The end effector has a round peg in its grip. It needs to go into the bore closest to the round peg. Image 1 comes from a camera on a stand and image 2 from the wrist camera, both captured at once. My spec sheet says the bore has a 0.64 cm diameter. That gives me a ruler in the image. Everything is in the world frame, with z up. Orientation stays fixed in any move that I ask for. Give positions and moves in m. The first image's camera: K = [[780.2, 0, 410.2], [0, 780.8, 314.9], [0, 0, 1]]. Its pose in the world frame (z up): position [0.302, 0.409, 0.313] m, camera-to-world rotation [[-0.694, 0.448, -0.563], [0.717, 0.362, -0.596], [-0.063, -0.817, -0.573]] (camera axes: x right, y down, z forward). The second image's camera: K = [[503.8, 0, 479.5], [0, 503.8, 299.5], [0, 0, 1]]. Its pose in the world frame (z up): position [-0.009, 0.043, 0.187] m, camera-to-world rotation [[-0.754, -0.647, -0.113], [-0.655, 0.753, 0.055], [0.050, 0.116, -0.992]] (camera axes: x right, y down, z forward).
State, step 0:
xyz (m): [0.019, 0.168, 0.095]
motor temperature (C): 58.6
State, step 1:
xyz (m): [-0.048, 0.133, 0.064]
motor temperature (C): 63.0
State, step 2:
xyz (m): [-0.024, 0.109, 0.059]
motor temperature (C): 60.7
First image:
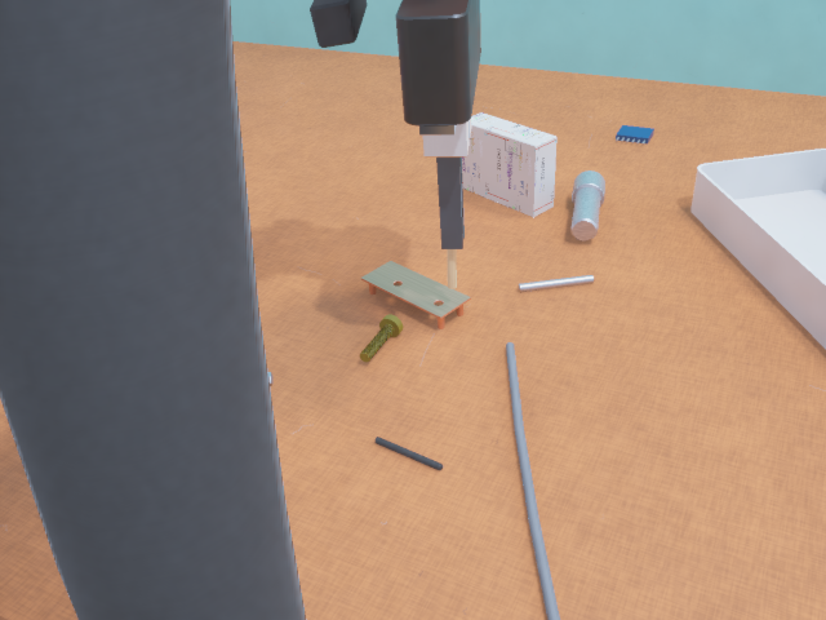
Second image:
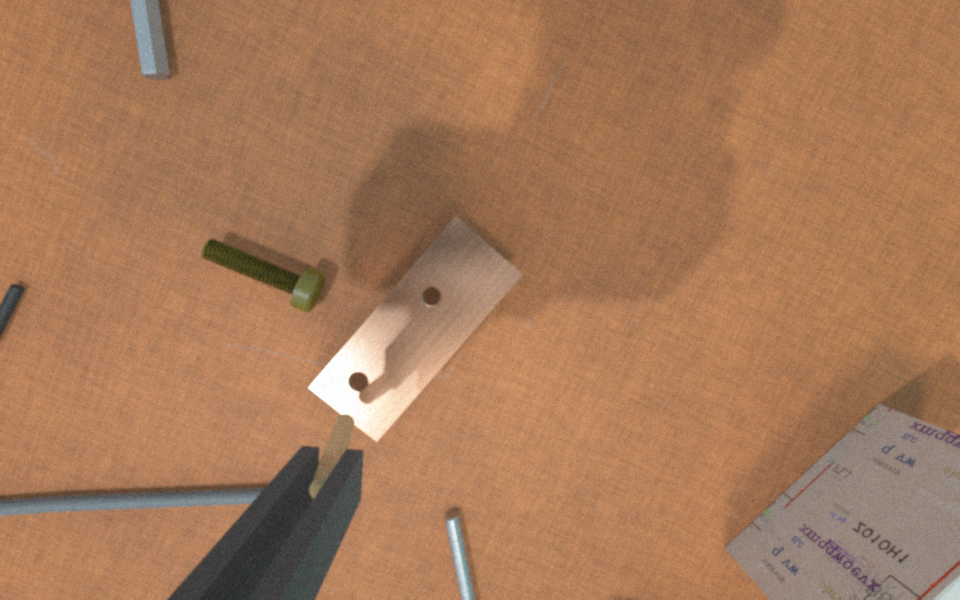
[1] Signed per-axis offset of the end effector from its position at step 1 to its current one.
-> [0.024, -0.024, -0.005]
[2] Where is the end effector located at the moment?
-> [-0.024, 0.109, 0.059]
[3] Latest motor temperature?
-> 60.7 C
